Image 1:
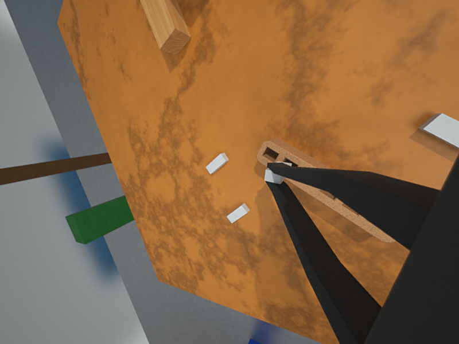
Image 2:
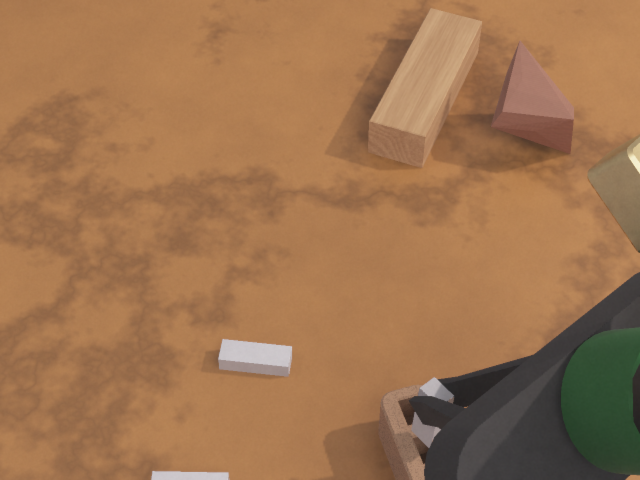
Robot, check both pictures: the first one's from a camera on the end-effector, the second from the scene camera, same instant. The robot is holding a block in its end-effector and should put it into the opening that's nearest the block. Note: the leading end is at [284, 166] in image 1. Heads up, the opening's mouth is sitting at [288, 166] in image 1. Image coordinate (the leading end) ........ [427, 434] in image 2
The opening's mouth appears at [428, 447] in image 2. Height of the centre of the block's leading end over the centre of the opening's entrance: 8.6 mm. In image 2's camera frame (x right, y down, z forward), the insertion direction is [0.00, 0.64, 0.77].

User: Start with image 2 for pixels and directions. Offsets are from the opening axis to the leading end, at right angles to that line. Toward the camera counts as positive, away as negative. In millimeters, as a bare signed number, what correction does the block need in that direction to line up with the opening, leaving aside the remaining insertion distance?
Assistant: 2.2
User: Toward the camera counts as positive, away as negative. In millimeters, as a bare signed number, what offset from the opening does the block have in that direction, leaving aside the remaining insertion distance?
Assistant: -2.2
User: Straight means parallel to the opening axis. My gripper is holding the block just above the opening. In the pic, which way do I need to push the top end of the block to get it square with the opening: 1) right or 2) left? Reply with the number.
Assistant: 2
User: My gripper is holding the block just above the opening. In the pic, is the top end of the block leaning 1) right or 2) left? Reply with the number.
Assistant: 1
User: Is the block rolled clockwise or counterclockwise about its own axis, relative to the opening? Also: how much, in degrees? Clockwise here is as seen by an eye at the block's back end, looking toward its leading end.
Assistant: 23 degrees counterclockwise
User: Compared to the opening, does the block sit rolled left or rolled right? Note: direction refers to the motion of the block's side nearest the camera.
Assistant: right
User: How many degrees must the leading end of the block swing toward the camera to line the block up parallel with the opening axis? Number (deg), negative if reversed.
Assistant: -1
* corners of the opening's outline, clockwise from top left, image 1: [285, 157], [298, 165], [291, 174], [279, 166]
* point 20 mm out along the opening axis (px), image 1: [283, 170]
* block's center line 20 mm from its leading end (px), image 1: [279, 171]
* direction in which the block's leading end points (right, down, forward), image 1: [0.51, -0.23, 0.82]
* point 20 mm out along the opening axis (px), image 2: [431, 427]
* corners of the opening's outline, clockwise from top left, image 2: [412, 437], [434, 431], [445, 457], [423, 463]
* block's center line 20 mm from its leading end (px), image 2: [432, 414]
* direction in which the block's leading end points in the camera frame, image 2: [-0.04, 0.64, 0.77]
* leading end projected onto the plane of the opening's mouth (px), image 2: [426, 443]
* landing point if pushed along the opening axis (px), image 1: [286, 165]
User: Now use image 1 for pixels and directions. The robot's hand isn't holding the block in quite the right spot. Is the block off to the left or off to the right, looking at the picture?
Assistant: It's off to the left.
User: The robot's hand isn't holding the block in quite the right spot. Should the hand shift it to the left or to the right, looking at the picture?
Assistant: It should shift it to the right.
